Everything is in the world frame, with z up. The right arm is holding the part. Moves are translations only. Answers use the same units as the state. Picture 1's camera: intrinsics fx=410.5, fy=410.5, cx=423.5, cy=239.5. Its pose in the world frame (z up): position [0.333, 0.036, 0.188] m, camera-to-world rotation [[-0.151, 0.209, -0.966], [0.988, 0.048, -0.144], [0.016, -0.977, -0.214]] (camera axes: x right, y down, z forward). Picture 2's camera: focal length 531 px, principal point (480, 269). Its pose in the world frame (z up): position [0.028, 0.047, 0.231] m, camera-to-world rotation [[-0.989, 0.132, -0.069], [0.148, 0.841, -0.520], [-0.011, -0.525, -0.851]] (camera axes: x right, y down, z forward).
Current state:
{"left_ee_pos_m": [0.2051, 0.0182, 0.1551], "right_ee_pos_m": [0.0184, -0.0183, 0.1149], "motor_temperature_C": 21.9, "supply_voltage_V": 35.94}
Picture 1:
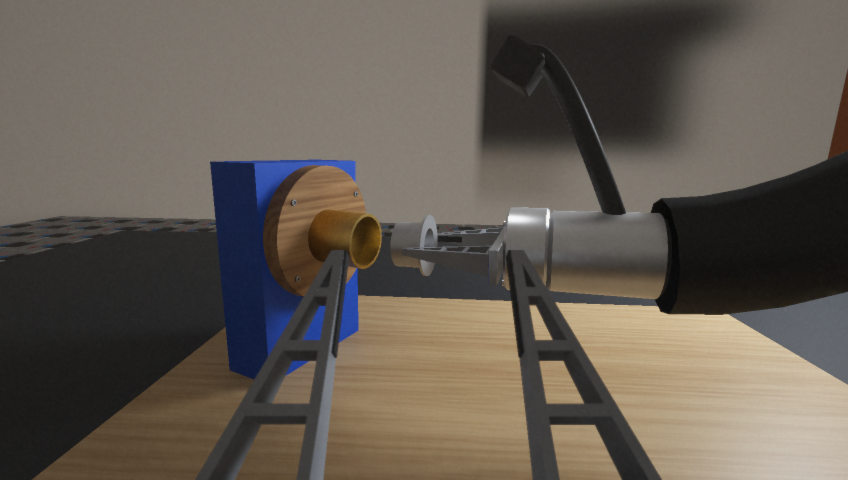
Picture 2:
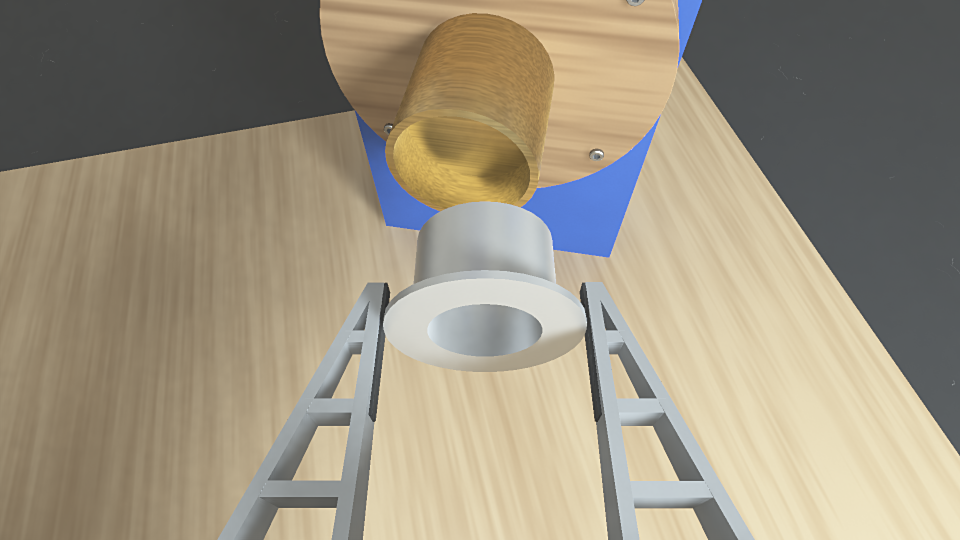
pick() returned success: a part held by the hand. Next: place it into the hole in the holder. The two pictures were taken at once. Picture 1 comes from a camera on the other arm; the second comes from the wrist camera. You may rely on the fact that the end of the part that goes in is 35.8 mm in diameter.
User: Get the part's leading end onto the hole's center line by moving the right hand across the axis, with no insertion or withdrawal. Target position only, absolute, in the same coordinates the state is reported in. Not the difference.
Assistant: [0.0289, -0.0219, 0.1165]
